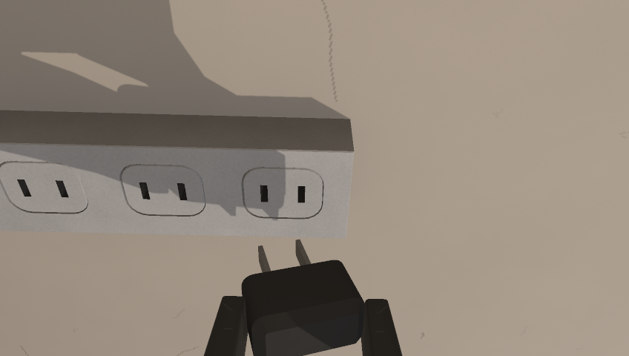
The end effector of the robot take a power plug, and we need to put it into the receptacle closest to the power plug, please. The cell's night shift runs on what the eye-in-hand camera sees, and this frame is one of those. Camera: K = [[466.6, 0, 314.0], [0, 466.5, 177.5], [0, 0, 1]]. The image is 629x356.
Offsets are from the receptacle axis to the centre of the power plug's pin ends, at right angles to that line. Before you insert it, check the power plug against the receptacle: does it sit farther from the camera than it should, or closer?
Farther
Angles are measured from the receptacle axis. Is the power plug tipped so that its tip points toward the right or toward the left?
Its tip points toward the left.
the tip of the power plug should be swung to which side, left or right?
right
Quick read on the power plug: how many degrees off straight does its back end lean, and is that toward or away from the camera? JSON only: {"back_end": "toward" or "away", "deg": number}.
{"back_end": "toward", "deg": 11}
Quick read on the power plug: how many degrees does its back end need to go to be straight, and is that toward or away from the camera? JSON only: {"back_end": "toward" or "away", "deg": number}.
{"back_end": "away", "deg": 11}
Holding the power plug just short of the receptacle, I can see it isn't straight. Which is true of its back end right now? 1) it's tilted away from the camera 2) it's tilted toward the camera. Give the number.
2
